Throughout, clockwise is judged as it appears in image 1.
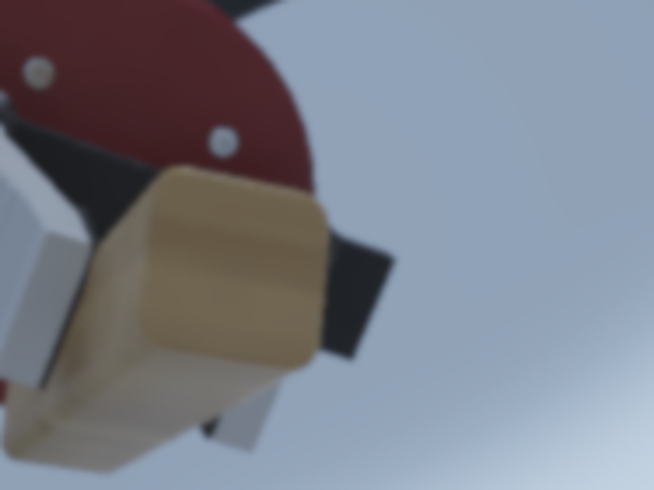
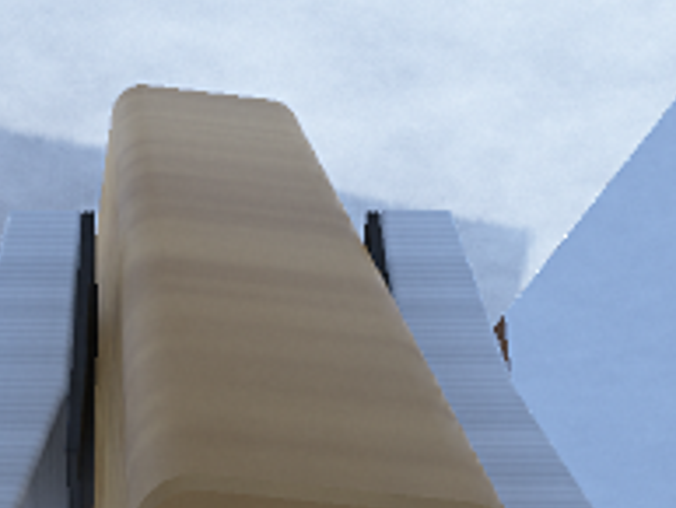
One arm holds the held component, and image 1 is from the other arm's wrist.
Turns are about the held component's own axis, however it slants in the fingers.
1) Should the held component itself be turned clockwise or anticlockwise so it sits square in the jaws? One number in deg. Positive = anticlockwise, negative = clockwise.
-7
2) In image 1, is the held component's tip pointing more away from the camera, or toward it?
Toward
